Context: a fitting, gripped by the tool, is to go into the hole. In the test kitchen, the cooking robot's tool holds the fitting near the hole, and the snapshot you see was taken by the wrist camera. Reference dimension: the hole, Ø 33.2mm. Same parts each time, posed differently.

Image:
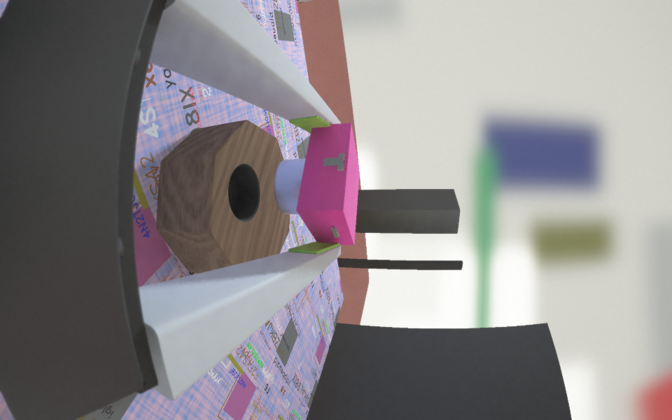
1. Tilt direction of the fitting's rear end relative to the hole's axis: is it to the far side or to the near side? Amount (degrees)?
4.1° to the far side
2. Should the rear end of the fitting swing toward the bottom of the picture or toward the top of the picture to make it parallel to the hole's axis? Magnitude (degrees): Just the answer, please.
0.9° up
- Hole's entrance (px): (245, 192)
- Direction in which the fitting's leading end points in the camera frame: [-0.98, -0.01, 0.19]
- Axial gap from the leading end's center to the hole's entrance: 26 mm

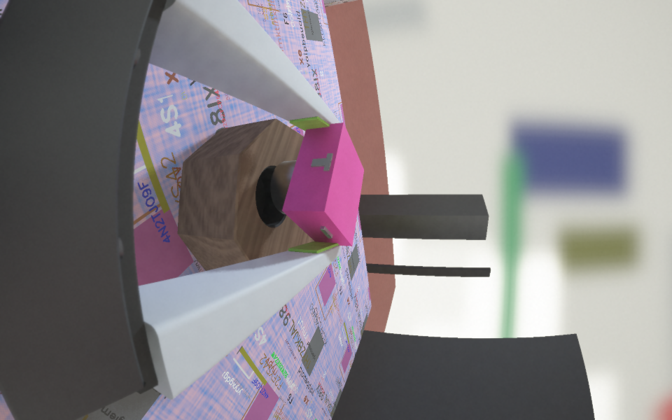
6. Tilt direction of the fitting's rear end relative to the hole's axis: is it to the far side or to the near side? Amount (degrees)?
0.4° to the near side
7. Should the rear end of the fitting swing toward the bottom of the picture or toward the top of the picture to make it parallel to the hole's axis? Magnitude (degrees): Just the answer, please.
0.1° up
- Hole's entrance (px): (274, 196)
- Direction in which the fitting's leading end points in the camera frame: [-0.93, -0.01, 0.37]
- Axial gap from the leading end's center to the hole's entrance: 3 mm

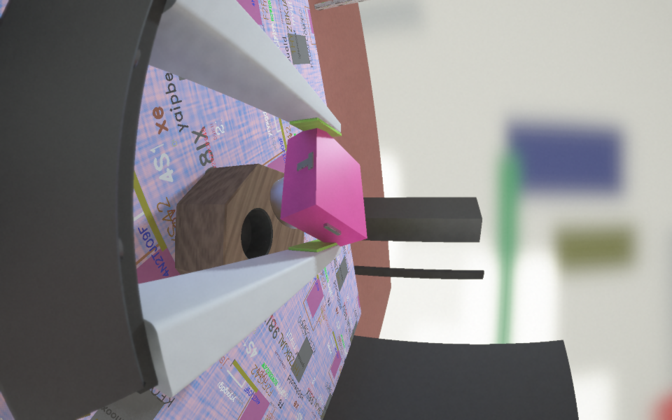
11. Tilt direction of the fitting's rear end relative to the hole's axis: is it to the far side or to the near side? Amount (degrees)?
11.2° to the near side
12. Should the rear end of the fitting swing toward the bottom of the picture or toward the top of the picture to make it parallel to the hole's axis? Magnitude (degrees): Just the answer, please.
18.1° down
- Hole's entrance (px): (258, 235)
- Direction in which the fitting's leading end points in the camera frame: [-0.82, 0.32, 0.48]
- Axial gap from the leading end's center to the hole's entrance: 22 mm

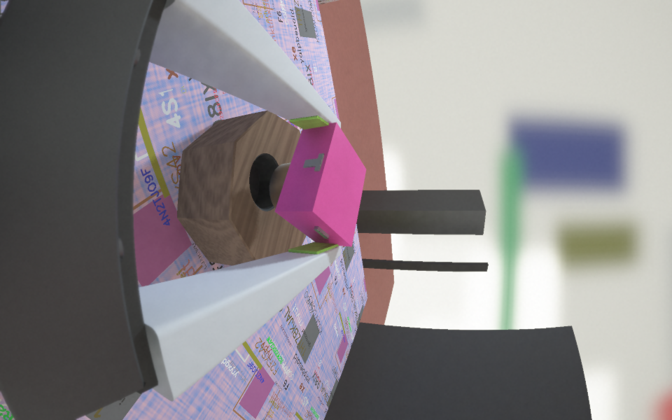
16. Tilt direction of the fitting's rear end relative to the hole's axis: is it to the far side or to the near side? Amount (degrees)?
7.5° to the near side
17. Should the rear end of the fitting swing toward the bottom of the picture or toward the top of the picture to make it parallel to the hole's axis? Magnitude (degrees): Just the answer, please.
1.7° down
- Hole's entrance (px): (267, 182)
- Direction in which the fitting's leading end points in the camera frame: [-0.88, 0.02, 0.47]
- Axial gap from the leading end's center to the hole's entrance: 12 mm

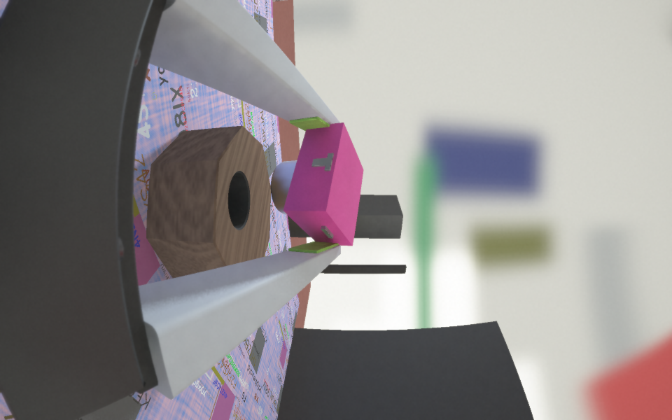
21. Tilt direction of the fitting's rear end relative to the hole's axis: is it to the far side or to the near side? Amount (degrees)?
17.6° to the near side
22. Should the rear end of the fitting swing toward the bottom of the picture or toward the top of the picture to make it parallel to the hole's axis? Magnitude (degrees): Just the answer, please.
1.0° down
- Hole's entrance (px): (240, 200)
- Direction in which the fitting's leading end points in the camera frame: [-0.94, 0.00, 0.35]
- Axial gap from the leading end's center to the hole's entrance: 27 mm

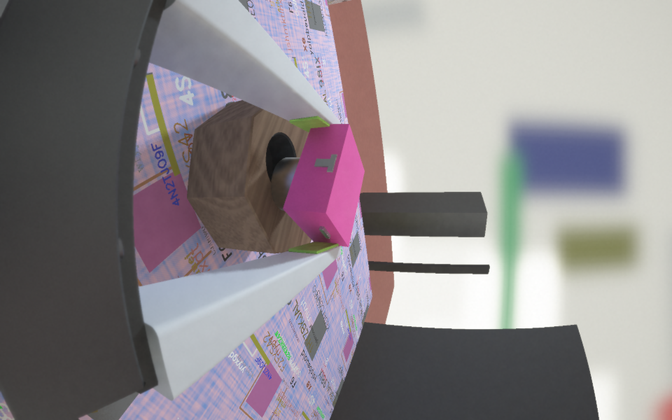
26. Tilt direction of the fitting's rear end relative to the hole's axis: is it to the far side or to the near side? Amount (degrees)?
0.6° to the far side
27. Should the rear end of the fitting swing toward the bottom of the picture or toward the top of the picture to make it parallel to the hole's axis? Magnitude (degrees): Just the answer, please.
4.6° up
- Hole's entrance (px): (282, 162)
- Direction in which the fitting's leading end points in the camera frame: [-0.94, -0.08, 0.33]
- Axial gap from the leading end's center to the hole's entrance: 1 mm

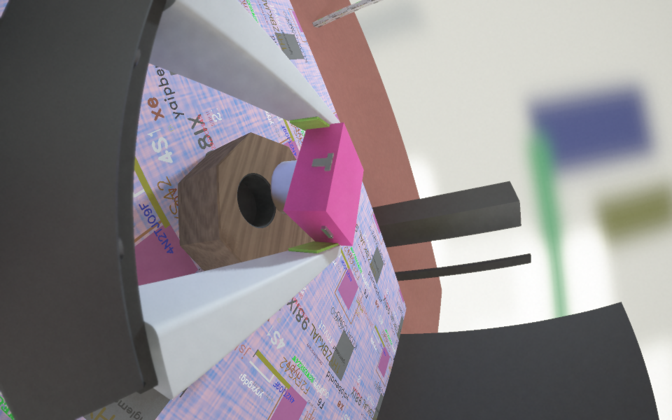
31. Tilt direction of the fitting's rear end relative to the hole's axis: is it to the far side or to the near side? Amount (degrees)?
5.3° to the far side
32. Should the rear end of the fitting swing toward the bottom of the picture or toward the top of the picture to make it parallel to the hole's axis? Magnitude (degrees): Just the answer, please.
11.3° up
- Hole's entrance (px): (257, 200)
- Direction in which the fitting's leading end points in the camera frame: [-0.94, 0.00, 0.35]
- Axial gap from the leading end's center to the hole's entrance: 22 mm

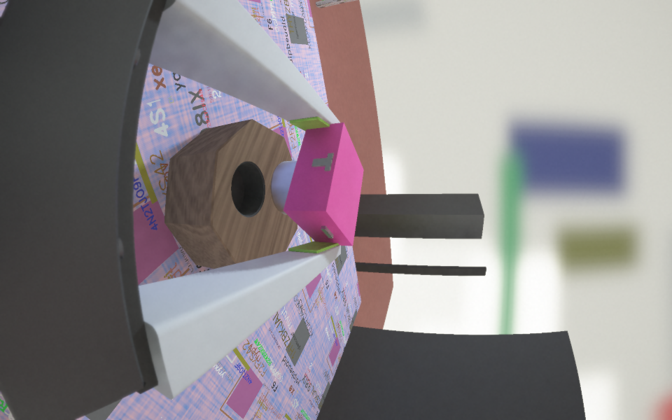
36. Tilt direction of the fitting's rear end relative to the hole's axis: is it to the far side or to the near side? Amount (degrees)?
0.0°
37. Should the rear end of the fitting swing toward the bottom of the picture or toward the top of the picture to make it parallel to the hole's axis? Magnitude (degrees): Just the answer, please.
0.0°
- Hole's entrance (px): (249, 189)
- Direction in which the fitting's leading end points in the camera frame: [-0.94, 0.00, 0.35]
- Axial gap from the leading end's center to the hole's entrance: 26 mm
